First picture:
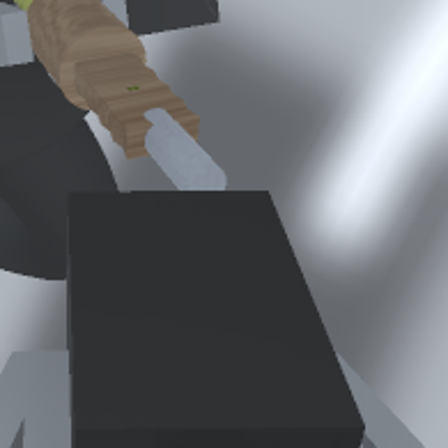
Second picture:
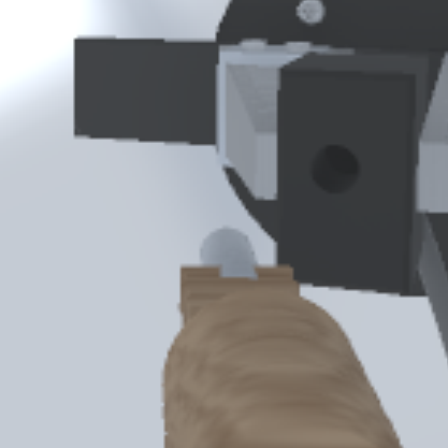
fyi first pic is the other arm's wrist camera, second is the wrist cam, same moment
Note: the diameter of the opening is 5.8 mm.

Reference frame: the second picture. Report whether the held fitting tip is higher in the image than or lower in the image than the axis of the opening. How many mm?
Lower, 4.9 mm
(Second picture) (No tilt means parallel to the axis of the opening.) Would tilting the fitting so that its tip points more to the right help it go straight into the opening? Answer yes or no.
yes
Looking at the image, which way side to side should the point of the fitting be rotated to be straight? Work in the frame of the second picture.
Right
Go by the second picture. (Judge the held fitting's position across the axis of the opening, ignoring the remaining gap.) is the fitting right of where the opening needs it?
no
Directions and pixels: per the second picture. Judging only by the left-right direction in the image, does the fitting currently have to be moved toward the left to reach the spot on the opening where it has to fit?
No
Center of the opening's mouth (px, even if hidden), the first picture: [168, 291]
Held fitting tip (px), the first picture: [207, 187]
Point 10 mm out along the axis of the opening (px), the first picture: [154, 217]
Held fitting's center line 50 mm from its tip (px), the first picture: [63, 22]
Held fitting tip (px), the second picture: [226, 252]
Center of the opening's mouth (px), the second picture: [334, 169]
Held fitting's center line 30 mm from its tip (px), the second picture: [258, 375]
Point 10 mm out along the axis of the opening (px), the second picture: [321, 187]
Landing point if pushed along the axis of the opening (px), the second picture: [269, 205]
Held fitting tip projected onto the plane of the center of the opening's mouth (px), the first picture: [249, 330]
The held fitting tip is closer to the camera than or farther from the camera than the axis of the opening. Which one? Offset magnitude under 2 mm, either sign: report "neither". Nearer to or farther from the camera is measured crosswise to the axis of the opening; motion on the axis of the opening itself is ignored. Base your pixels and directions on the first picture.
Farther
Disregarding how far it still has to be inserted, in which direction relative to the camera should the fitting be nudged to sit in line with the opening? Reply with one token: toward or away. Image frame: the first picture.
toward
